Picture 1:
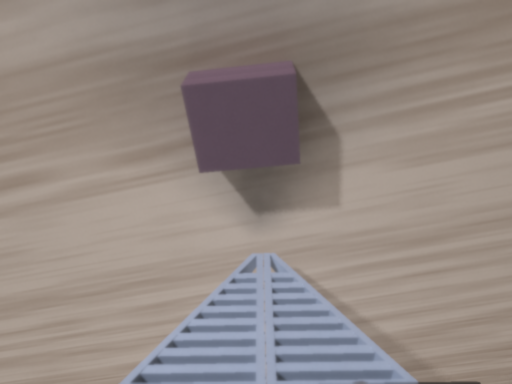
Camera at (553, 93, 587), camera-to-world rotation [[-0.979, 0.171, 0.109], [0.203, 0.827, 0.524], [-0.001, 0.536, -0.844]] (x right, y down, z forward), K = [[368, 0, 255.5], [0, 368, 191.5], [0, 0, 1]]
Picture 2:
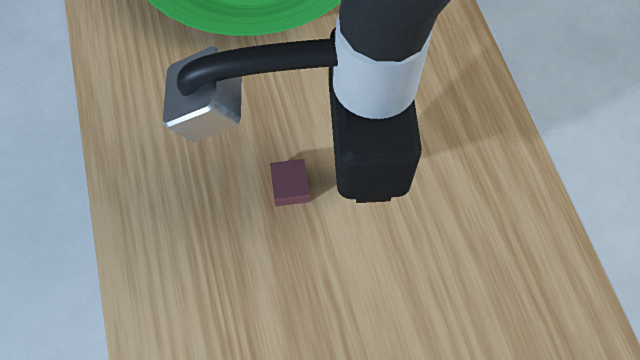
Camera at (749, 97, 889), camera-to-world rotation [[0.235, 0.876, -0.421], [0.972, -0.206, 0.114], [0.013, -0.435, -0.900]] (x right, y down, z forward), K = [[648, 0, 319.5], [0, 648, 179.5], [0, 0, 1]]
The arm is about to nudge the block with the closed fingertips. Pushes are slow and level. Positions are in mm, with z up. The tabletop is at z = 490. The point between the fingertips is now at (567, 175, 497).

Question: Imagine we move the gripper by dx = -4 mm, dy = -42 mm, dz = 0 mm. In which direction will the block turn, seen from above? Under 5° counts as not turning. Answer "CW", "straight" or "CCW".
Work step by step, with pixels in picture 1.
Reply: The push goes from (263, 258) to (248, 142).
In picture 1, it goes mostly up.
The center of mass is at (244, 117).
The push's line passes through the center of mass.
Pushing up, through the center of mass, slides it with almost no turn.
Answer: straight

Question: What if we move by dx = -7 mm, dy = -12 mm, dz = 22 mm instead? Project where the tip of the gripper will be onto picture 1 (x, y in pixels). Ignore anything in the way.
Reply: (282, 278)
